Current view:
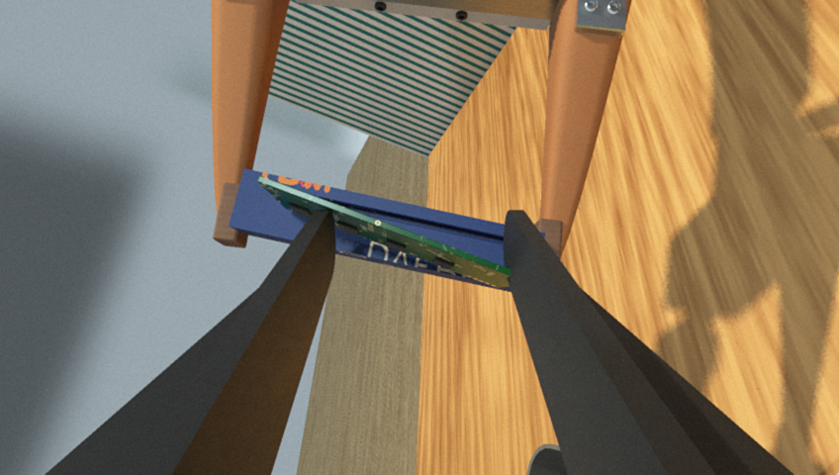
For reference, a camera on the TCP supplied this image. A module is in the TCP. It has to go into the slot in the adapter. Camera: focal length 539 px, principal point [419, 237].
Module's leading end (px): [393, 246]
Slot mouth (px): [401, 218]
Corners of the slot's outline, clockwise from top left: [297, 192], [508, 238], [506, 244], [295, 199]
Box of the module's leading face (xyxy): [290, 205, 495, 286]
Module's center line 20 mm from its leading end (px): [394, 238]

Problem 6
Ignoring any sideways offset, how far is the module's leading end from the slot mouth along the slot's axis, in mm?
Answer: Unclear when looking along the axis: probably 0 to 13 mm. A look from the side would help.
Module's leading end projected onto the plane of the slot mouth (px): [393, 247]
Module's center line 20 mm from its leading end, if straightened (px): [389, 237]

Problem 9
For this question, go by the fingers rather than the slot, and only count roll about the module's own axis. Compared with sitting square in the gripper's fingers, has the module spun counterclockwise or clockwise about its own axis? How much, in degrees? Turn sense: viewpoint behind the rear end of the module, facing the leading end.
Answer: 20 deg clockwise

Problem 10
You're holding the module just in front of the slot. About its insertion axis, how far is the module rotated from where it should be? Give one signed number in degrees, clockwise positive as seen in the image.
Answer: +8°

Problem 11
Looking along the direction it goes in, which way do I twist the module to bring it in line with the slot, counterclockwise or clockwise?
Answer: Twist it 8° counterclockwise.

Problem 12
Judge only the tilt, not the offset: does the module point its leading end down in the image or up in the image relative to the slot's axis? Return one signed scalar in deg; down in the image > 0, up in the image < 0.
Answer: -1

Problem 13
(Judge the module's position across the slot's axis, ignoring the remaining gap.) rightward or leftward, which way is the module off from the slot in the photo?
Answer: leftward

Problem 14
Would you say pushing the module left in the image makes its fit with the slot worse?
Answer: Yes

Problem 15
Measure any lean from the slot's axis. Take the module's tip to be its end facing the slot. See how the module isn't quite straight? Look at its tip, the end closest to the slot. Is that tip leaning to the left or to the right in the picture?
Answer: Left

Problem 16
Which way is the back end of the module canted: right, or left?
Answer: It's canted right.

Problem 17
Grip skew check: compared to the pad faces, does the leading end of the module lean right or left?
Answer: Left

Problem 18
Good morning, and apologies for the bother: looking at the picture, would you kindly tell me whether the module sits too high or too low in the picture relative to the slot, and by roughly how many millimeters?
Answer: Too low, by 9.2 mm
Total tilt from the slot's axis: 4 deg
